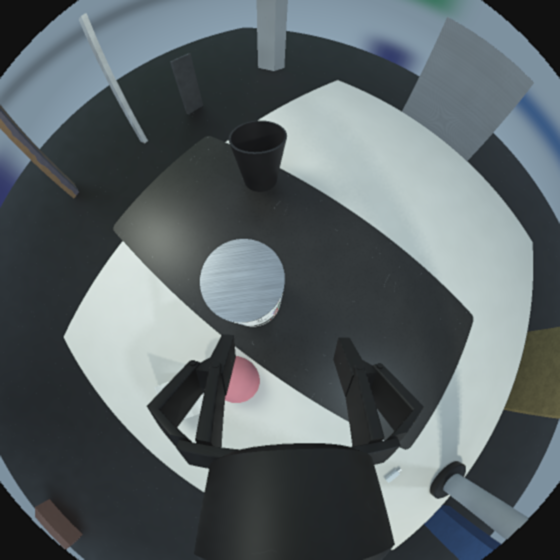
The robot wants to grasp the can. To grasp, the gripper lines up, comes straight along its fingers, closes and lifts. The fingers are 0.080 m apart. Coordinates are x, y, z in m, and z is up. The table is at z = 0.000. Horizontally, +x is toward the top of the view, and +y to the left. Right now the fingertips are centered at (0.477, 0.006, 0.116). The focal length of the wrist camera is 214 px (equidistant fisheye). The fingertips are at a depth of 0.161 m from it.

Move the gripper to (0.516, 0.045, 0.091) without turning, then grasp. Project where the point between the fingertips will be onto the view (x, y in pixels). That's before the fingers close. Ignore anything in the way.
(242, 303)

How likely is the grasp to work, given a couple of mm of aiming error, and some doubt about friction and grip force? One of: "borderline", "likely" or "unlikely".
likely

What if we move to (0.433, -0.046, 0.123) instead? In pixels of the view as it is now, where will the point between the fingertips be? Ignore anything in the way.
(351, 399)

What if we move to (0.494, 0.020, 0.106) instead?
(268, 328)

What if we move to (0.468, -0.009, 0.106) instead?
(303, 359)

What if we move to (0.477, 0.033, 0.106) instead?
(253, 348)

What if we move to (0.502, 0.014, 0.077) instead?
(275, 321)

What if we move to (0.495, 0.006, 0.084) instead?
(283, 327)

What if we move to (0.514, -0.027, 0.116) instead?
(326, 302)

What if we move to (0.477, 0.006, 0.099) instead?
(285, 347)
